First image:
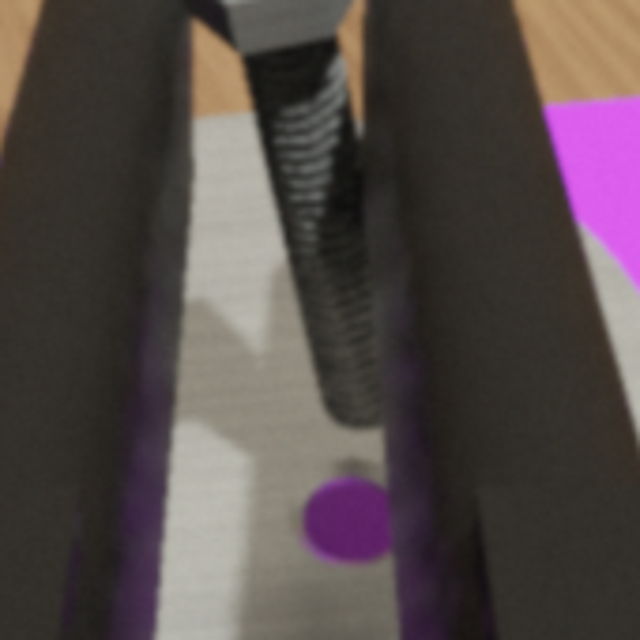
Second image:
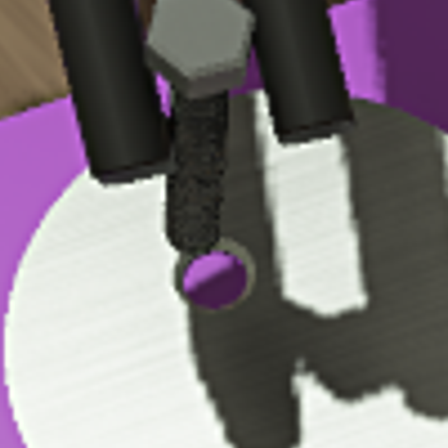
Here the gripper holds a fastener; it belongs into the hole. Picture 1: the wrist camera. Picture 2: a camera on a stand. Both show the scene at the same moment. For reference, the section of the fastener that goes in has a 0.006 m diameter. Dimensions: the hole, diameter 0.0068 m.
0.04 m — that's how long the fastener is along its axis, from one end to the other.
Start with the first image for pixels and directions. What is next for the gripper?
Tilt the fastener's top 9° to the right, pivoting on its lower end. Shift the fastener 0.7 mm to the left and 0.9 mm nearer to the camera. Then push it straight in.
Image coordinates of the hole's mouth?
(352, 511)
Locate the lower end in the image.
(366, 397)
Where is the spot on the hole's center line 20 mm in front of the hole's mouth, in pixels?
(358, 319)
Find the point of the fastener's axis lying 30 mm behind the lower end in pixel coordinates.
(292, 61)
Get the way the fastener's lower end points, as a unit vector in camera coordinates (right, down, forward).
[0.16, 0.77, 0.62]
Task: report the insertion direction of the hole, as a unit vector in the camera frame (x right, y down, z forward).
[0.00, 0.75, 0.66]
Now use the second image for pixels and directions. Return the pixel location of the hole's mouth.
(213, 275)
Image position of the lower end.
(192, 231)
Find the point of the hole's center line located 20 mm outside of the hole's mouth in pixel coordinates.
(184, 178)
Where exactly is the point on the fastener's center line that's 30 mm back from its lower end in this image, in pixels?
(199, 80)
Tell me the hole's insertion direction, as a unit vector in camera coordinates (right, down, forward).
[0.02, 0.30, 0.95]
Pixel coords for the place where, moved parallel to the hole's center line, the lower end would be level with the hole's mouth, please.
(208, 283)
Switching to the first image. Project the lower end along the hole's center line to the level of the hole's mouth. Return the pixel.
(363, 500)
